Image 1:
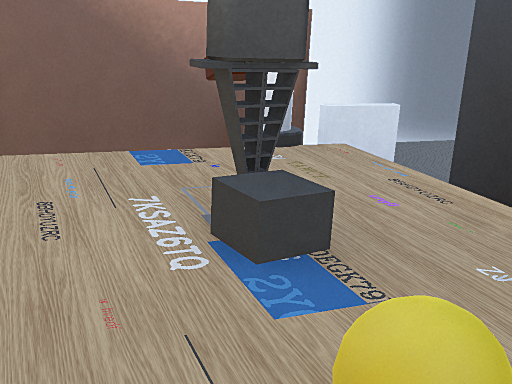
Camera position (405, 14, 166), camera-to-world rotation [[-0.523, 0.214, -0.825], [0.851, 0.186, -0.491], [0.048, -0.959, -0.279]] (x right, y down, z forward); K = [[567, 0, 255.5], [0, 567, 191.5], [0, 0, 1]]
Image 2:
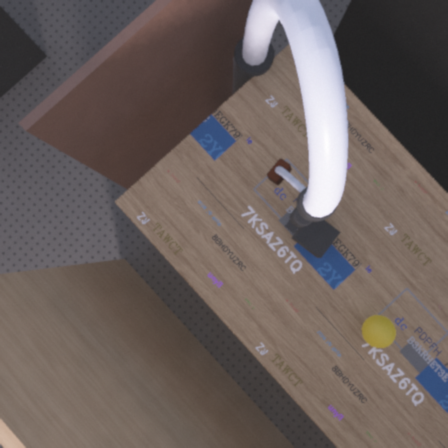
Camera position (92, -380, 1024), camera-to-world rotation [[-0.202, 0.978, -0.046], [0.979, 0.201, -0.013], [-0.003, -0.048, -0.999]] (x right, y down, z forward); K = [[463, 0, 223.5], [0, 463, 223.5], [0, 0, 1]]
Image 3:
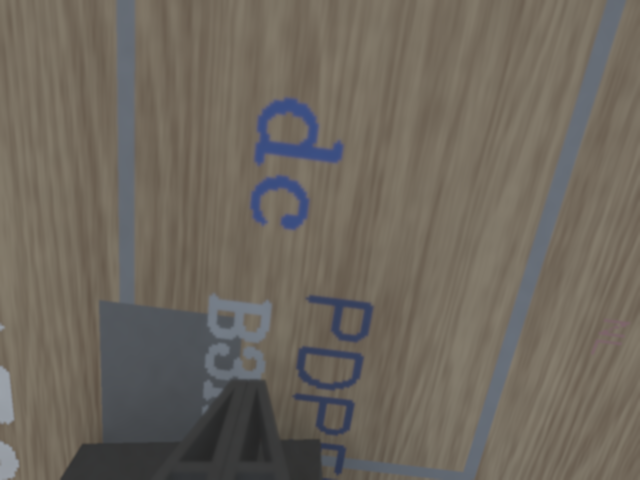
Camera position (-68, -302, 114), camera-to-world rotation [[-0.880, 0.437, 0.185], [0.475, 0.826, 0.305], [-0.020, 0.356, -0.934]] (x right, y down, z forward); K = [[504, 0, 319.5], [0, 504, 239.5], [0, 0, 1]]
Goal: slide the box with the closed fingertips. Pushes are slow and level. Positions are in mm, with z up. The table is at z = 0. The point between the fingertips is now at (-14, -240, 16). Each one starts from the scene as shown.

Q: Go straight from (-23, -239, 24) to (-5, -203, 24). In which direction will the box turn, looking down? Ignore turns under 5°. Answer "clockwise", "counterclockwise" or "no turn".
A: clockwise

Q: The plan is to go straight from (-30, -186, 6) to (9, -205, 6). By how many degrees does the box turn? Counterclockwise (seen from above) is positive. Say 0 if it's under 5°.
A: 16

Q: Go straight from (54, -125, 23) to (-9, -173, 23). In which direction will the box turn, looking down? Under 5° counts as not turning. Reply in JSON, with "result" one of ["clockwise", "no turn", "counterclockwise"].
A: {"result": "counterclockwise"}

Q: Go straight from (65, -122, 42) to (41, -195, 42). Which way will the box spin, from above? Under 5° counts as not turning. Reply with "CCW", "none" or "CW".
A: CW

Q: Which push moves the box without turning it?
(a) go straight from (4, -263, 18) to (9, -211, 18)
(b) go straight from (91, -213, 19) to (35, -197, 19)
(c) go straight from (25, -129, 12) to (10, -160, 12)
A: (b)

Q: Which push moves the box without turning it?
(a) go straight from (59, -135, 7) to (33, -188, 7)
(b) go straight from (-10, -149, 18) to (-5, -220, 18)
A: (a)

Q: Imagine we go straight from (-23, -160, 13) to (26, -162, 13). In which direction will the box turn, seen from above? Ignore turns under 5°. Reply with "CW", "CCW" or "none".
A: CW

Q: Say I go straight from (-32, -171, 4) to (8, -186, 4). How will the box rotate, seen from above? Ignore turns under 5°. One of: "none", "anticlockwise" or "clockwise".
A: none

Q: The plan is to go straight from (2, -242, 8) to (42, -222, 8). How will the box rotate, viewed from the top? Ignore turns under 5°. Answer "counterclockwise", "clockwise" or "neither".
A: counterclockwise

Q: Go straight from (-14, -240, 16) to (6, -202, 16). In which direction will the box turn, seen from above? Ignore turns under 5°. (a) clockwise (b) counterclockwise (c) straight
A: a
